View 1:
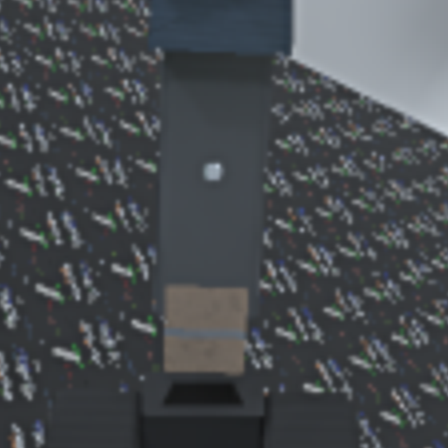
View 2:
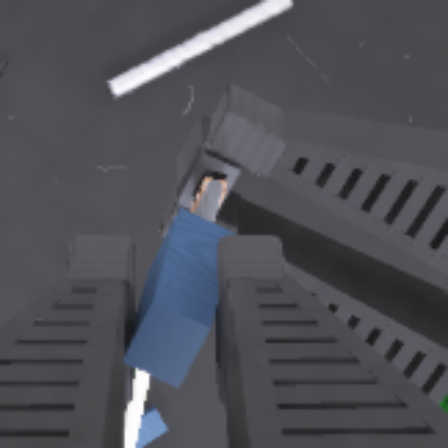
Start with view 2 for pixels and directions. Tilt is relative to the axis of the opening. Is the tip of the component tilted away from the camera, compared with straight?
Yes

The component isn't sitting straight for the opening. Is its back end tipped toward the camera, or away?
Toward

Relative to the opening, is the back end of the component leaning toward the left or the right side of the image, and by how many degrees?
Toward the left side, 6 degrees

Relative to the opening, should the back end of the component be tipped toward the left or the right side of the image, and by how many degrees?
Toward the right side, 6 degrees

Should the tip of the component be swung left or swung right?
It should be swung left.
